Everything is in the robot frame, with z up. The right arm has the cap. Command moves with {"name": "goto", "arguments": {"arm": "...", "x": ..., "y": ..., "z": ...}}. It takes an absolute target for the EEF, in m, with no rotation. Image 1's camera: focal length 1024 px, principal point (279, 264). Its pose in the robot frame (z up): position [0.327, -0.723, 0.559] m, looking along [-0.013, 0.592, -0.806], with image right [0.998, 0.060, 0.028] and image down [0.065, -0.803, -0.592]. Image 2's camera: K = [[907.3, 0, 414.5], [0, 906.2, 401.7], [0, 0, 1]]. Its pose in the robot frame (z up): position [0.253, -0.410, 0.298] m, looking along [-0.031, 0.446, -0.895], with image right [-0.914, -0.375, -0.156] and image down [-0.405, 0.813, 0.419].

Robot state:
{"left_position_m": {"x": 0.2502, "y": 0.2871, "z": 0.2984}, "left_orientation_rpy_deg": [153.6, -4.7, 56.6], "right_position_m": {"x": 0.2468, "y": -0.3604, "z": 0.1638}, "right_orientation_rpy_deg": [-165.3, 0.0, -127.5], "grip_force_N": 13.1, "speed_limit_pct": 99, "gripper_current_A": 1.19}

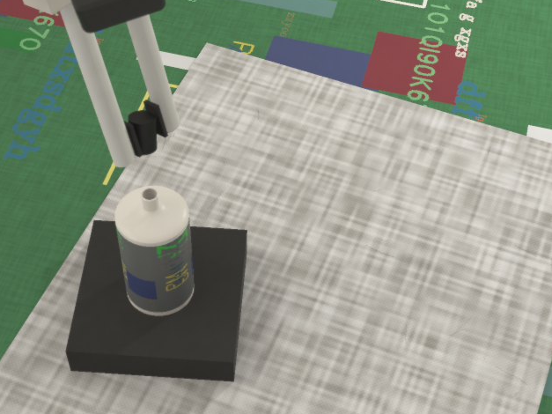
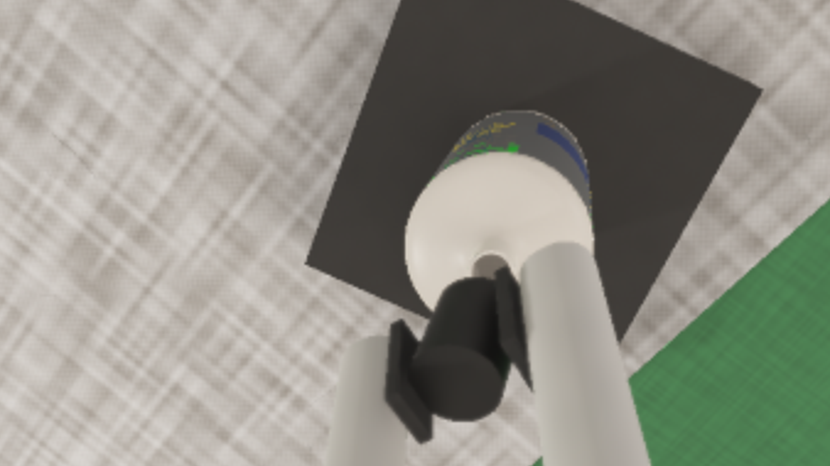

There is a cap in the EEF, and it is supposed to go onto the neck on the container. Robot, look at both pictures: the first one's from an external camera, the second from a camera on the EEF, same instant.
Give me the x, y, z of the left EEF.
{"x": 0.2502, "y": 0.2871, "z": 0.2984}
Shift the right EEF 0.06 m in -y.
{"name": "goto", "arguments": {"arm": "right", "x": 0.2468, "y": -0.4204, "z": 0.1638}}
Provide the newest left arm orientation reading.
[153.6, -4.7, 56.6]
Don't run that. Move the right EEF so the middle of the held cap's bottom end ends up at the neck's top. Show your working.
Now at {"x": 0.2468, "y": -0.3604, "z": 0.1638}
Move by {"x": -0.0012, "y": 0.0072, "z": -0.0456}
x: 0.2468 - 0.0012 = 0.2456
y: -0.3604 + 0.0072 = -0.3532
z: 0.1638 - 0.0456 = 0.1182
Final answer: {"name": "goto", "arguments": {"arm": "right", "x": 0.2456, "y": -0.3532, "z": 0.1182}}
